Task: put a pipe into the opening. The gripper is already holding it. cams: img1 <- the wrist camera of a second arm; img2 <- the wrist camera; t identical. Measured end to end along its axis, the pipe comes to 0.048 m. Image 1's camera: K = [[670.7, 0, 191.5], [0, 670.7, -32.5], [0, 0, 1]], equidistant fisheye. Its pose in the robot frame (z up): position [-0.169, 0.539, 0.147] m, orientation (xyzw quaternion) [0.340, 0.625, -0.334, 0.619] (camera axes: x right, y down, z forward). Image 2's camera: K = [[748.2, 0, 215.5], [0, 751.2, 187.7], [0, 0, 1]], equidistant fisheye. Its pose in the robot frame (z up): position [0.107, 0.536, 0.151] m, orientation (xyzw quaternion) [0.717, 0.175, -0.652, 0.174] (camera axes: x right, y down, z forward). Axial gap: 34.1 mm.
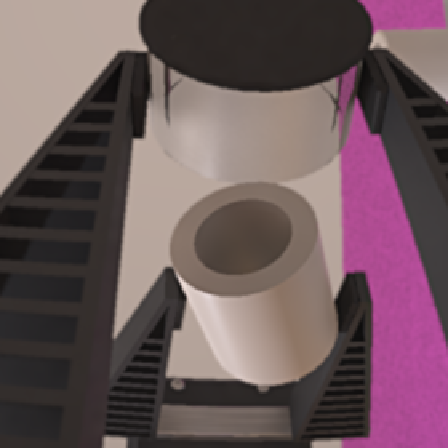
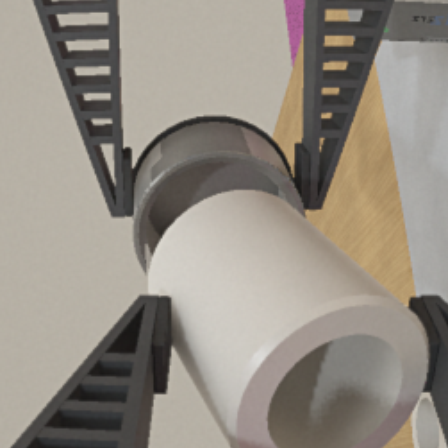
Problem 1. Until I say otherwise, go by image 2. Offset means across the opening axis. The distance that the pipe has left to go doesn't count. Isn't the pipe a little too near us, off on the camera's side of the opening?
Yes

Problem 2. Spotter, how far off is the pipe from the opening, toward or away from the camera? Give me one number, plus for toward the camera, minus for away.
+7.2 mm

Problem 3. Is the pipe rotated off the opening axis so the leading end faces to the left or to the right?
left

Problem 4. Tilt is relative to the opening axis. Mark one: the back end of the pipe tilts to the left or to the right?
right

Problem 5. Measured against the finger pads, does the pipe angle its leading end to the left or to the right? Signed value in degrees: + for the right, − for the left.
-20.5

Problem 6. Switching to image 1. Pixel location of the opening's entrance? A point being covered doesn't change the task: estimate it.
(250, 115)

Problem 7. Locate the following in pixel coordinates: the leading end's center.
(242, 235)

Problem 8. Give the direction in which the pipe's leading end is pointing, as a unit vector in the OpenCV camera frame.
[-0.25, -0.87, -0.43]

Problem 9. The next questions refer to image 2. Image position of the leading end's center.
(233, 272)

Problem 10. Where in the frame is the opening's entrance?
(220, 234)

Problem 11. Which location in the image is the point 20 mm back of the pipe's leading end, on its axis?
(269, 317)

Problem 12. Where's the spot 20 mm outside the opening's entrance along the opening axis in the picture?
(228, 270)

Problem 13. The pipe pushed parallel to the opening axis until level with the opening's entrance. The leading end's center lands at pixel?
(218, 209)

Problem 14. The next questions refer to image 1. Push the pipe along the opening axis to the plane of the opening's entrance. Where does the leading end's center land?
(249, 135)
